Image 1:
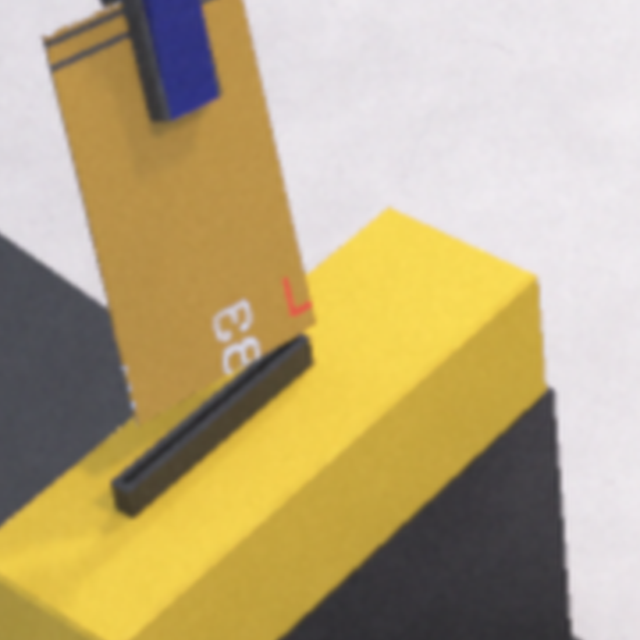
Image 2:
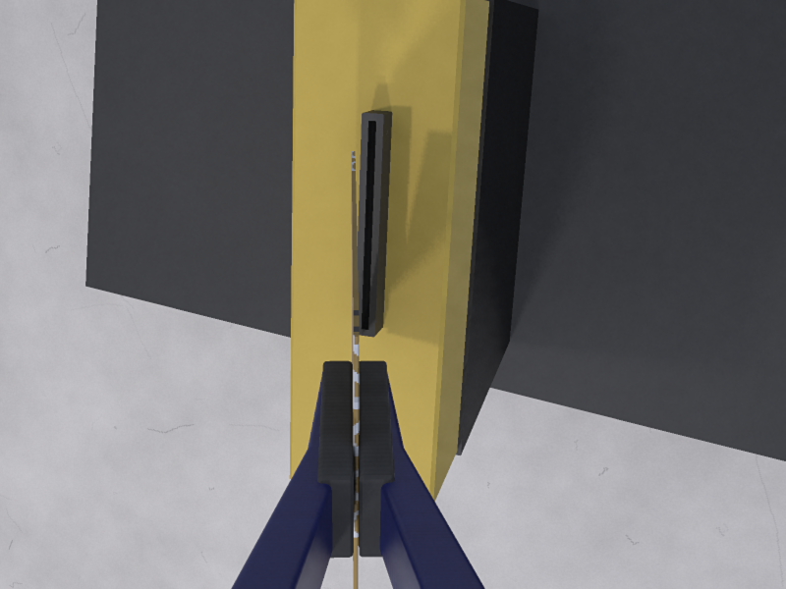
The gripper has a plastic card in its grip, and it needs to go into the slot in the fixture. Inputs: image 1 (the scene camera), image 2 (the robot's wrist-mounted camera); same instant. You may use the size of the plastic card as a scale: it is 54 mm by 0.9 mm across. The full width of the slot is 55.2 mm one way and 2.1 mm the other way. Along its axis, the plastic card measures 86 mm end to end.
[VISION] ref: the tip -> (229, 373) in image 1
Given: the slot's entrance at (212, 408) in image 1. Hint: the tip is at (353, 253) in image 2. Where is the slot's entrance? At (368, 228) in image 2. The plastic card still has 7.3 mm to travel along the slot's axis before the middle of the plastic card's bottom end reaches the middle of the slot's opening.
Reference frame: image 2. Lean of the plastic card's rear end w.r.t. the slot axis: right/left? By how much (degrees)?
17 degrees right
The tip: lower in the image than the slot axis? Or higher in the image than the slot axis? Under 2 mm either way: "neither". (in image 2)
Lower
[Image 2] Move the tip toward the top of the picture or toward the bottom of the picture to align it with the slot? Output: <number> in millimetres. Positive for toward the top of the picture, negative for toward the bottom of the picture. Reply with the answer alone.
4.9
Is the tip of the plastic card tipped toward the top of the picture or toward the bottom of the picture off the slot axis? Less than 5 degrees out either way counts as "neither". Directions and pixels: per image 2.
Up
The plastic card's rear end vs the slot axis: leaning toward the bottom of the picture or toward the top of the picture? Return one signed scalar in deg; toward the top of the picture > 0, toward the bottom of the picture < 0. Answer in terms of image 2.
-12
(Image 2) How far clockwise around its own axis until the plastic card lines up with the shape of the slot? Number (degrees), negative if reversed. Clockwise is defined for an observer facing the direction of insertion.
0
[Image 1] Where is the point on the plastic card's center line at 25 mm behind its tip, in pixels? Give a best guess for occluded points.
(204, 266)
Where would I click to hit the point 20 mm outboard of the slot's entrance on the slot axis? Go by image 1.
(200, 339)
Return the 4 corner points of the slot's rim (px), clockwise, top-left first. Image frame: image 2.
(368, 121), (376, 122), (368, 329), (361, 328)
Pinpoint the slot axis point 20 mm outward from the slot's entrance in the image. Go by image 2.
(344, 246)
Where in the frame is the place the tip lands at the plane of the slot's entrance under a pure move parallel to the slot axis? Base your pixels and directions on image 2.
(361, 246)
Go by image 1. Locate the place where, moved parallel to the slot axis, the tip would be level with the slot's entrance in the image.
(233, 398)
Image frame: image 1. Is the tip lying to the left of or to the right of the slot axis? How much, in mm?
4.8 mm right
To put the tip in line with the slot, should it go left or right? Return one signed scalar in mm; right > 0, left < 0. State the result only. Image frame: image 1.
-4.8
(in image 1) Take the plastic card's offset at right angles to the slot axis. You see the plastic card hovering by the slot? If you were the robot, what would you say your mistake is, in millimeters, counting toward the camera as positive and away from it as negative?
-2.0 mm
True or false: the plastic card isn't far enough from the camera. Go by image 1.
False
